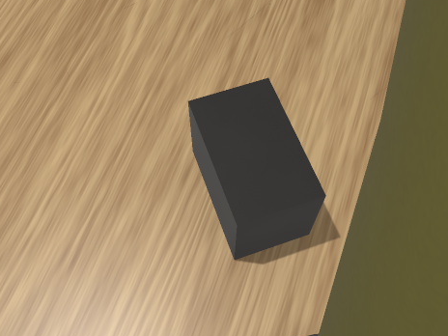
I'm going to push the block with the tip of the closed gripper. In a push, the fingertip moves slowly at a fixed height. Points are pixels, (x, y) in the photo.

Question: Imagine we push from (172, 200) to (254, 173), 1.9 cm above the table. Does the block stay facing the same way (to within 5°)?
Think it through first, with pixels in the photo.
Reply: In the photo, it goes mostly right.
The center of mass is at (251, 170). Projected to the push's height, it's at (250, 175).
The push's line passes through the center of mass.
Pushing right, through the center of mass, slides it with almost no turn.
Answer: Yes
